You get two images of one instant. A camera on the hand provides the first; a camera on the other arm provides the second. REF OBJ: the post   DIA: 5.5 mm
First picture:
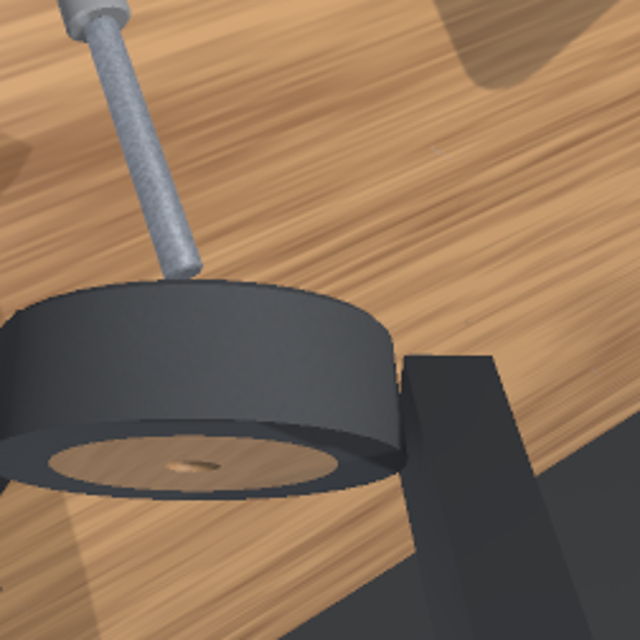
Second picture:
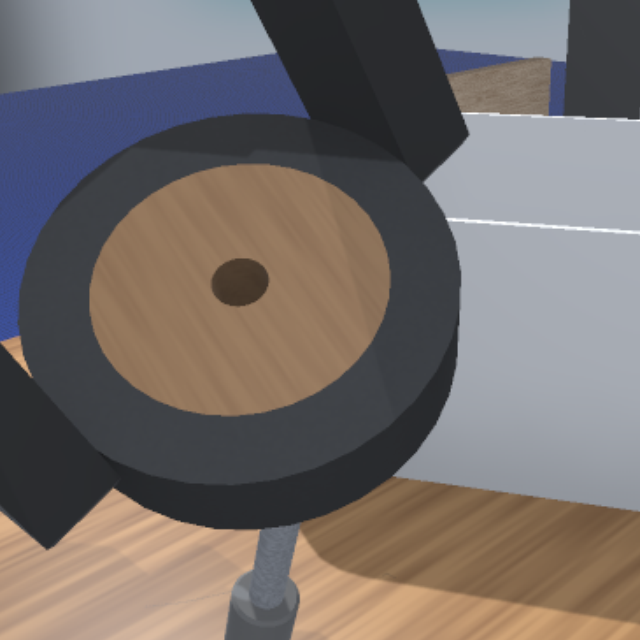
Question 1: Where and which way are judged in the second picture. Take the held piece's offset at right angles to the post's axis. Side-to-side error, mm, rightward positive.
-6.9 mm

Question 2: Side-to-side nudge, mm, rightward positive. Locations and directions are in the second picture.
6.9 mm

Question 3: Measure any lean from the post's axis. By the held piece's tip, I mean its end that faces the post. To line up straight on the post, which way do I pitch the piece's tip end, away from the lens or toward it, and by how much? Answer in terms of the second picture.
Toward the lens, 16°

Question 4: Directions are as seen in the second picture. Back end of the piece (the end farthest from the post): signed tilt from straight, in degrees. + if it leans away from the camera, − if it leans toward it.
-16°

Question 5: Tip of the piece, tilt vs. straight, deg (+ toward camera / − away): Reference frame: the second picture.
-16°

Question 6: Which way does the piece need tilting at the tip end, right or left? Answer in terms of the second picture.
Left

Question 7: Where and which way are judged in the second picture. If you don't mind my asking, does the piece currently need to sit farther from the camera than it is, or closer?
closer
